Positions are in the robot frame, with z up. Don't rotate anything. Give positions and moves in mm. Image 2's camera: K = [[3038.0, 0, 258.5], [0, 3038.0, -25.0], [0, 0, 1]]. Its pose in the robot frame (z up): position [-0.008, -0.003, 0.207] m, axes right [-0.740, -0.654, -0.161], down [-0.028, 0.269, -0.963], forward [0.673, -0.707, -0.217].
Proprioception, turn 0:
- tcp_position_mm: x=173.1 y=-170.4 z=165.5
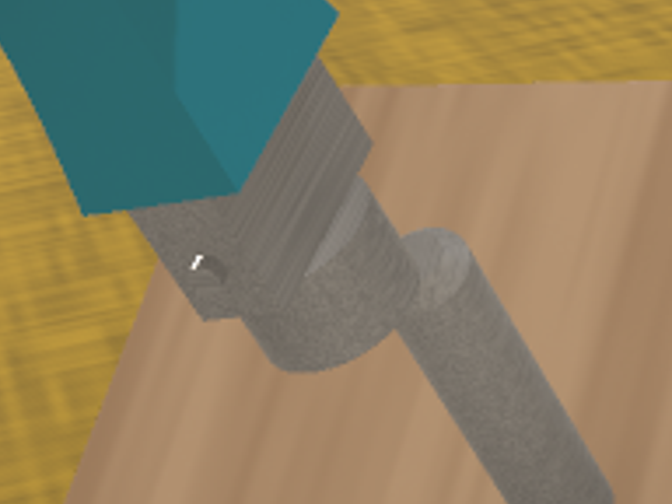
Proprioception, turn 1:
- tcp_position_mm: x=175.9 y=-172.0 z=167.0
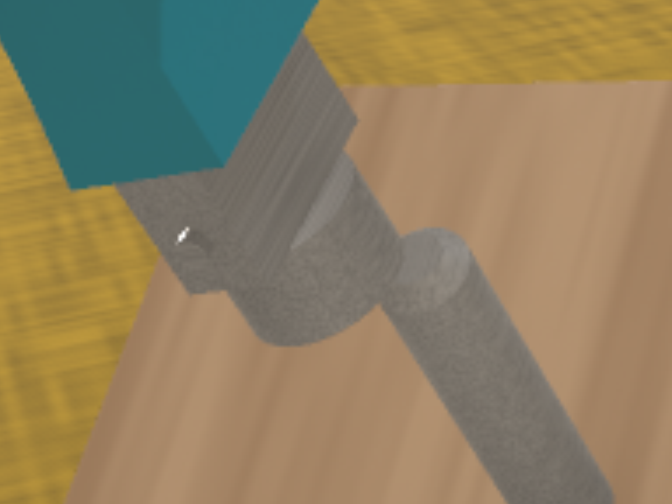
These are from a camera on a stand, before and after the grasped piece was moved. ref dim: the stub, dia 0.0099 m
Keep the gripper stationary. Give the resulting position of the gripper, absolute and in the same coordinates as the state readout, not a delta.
x=175.9 y=-172.0 z=167.0

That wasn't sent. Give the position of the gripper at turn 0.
x=173.1 y=-170.4 z=165.5
